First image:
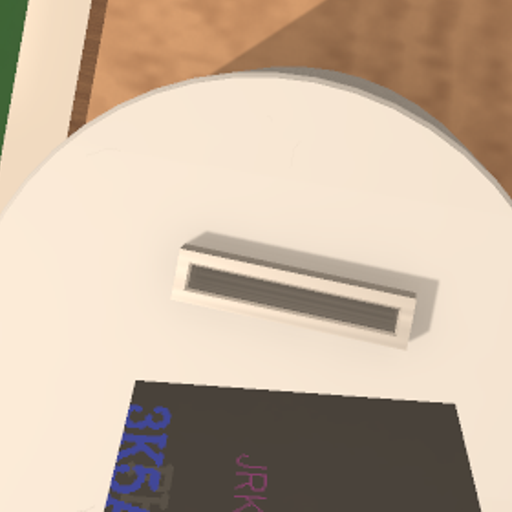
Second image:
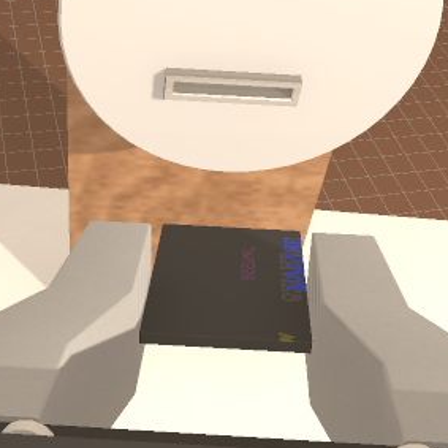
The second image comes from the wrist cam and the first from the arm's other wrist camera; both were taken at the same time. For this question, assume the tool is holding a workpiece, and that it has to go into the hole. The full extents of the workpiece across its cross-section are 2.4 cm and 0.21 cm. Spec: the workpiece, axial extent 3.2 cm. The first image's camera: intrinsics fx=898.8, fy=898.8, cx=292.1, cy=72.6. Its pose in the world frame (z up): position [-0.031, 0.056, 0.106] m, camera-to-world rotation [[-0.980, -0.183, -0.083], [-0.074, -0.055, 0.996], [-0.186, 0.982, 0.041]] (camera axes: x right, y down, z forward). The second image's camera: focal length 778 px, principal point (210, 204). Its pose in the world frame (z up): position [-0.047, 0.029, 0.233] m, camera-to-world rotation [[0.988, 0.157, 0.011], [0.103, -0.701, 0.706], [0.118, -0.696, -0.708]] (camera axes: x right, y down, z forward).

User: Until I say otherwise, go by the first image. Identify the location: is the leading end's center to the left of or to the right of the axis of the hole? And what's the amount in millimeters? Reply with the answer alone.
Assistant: 2.8 mm right

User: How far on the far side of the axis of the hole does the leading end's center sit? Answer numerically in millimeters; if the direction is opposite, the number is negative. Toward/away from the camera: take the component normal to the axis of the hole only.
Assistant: -3.3

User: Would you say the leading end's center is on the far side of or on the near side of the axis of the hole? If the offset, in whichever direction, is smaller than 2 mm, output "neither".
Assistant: Near side

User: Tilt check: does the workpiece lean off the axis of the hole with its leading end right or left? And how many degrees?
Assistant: 10.1 degrees left

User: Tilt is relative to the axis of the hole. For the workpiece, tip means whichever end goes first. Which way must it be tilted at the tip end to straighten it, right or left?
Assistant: right

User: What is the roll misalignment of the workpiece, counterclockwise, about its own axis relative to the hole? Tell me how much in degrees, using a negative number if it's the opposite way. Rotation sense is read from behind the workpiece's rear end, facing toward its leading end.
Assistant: 4.7

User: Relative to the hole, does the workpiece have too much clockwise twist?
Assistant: No.

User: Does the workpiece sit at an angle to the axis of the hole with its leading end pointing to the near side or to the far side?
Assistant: Near side

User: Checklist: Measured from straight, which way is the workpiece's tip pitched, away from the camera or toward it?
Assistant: The tip is pitched 17.5° toward the camera.

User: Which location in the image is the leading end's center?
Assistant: (295, 401)

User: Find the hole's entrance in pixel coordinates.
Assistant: (292, 299)

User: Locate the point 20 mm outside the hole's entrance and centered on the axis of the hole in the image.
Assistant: (272, 357)

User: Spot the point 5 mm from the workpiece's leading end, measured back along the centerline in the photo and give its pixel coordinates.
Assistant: (295, 451)

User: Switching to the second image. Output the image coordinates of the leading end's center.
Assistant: (231, 231)

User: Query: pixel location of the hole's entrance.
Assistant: (233, 91)

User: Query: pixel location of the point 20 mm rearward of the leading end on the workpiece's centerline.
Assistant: (227, 295)

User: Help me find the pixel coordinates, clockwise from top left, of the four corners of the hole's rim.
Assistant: (174, 82), (293, 89), (290, 100), (173, 93)

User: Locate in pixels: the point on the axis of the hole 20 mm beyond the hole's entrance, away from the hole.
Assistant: (242, 157)

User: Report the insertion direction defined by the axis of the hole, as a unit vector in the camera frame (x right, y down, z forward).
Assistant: [-0.07, -0.72, 0.69]

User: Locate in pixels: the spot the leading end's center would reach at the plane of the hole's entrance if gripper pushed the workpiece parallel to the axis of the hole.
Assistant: (216, 102)

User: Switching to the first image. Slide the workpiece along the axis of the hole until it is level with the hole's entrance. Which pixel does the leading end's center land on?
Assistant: (323, 279)
